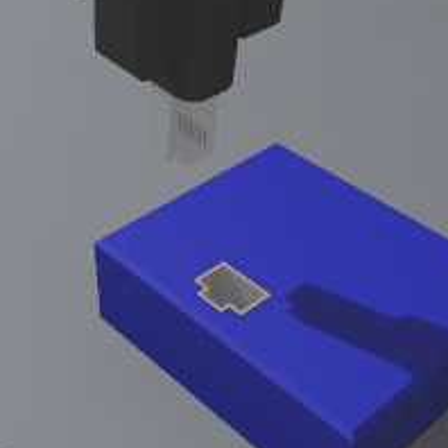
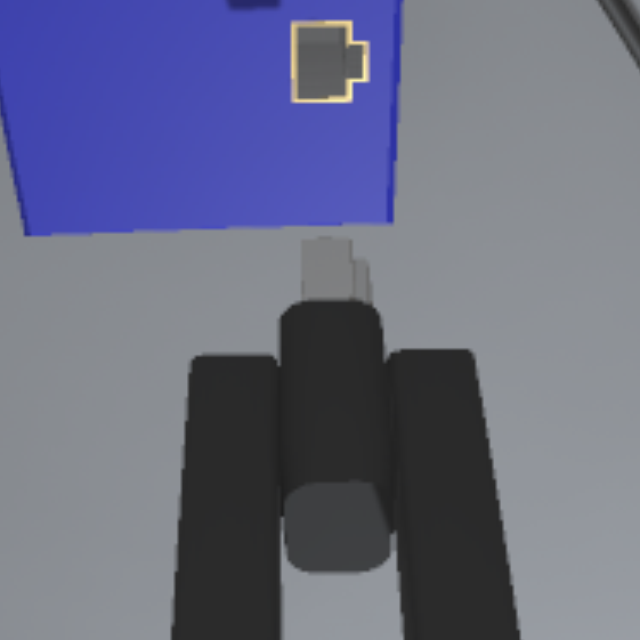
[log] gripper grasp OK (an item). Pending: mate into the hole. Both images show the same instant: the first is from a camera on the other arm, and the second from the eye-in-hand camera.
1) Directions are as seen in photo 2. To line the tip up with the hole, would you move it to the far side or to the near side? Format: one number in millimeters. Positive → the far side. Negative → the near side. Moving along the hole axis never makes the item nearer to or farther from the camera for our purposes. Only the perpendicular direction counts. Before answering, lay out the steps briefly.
Photo 2: tip at [326, 272], hole at [321, 62]
Photo 1: tip at [179, 146], hole at [232, 287]
Let g be the gap along the axis, d the offset away from photo 2's camera, and s the offset to the right in photo 2
s ≈ -1.6 mm
In photo 2 it looks 27.6 mm out along the axis: 0.54 g + 0.84 d + 0.01 s = 27.6
In photo 1 it looks -12.0 mm across the axis (right is positive): -0.78 d - 0.62 s = -12.0
Solving: g = 25.2 mm, d = 16.7 mm
Answer: -16.7

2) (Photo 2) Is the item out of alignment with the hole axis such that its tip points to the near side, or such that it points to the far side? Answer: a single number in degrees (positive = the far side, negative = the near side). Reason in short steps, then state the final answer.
Tip at [326, 272]
30 mm back along its center line: [334, 435]
If it were straight, that would be at [338, 447]
The difference has a component of 11.6 px to the near side
At about 5.54 px/mm, that's 11.6 / 5.54 = 2.1 mm
Its tail end leans asin(2.1 / 30) = 4° that way, so its tip points to the far side
Answer: 4

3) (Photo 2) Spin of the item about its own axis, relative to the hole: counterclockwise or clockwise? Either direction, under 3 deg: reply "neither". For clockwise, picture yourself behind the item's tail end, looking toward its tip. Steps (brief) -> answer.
Across its tip, its midline runs from [293, 273] to [359, 271]
Matched to the hole, that would run from [293, 273] to [359, 271]
So it's rolled about 0°
Answer: neither
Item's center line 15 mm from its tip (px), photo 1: [184, 76]
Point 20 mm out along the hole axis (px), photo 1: [237, 208]
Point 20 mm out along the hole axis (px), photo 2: [329, 147]
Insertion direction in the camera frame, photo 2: [-0.02, -0.73, 0.69]
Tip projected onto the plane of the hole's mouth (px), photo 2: [318, 157]
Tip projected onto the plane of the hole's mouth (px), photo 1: [178, 246]
